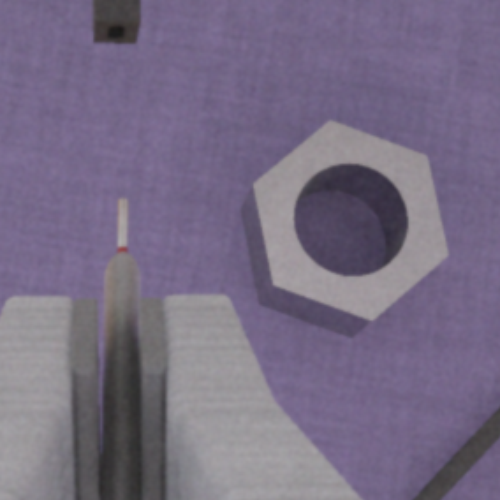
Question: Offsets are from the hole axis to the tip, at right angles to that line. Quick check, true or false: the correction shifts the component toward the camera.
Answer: True
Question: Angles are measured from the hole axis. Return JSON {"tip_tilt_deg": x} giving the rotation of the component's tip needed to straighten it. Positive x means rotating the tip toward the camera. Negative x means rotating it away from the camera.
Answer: {"tip_tilt_deg": 22}
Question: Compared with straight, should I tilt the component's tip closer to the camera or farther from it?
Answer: Closer to the camera.
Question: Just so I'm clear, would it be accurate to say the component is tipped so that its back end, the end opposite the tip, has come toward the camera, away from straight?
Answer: Yes
